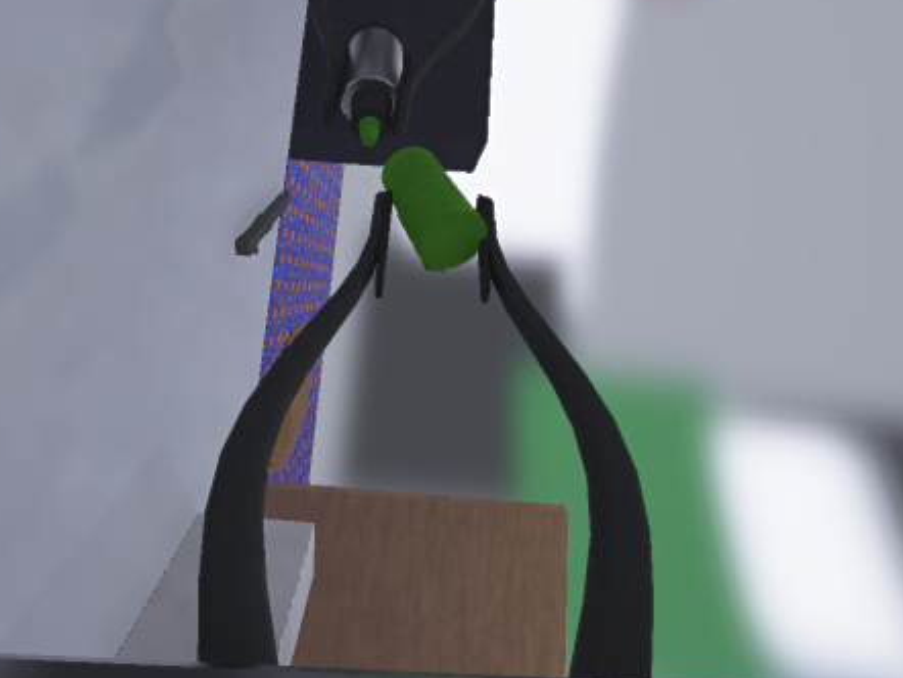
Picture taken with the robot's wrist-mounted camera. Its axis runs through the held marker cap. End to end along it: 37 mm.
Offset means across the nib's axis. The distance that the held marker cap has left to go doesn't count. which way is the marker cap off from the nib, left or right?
right

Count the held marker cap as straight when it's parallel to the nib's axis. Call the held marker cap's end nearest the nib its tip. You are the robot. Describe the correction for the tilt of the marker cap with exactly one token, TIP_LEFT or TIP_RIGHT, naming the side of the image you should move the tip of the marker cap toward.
TIP_RIGHT

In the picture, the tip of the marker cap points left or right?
left

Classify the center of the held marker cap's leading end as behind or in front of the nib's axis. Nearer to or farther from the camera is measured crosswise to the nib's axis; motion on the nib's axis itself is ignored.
Behind

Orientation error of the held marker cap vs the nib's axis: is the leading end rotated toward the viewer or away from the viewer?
Away

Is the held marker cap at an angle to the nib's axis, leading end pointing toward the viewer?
No

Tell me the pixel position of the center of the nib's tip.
(368, 141)

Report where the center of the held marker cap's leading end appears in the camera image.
(409, 172)

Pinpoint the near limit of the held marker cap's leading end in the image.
(409, 146)

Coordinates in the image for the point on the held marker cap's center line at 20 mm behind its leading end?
(431, 206)

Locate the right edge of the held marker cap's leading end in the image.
(436, 169)

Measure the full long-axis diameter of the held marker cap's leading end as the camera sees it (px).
59

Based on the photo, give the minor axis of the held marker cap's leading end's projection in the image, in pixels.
47

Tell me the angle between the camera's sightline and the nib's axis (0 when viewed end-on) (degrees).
37.1

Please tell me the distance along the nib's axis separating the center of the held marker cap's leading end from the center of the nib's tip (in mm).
10.3

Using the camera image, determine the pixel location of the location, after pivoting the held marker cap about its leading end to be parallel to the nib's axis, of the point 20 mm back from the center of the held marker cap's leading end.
(410, 217)

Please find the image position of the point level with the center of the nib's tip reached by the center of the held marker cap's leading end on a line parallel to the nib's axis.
(409, 153)

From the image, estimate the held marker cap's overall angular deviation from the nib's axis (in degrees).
20.2
